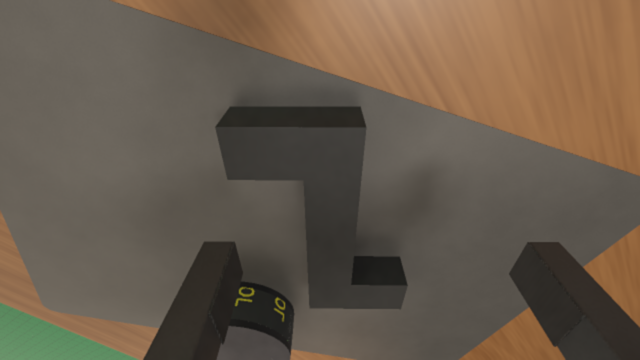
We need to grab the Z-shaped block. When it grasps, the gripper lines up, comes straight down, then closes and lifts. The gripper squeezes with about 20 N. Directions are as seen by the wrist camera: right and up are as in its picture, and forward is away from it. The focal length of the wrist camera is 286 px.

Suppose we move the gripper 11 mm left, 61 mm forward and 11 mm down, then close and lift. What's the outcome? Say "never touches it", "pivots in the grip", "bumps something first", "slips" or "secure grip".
never touches it
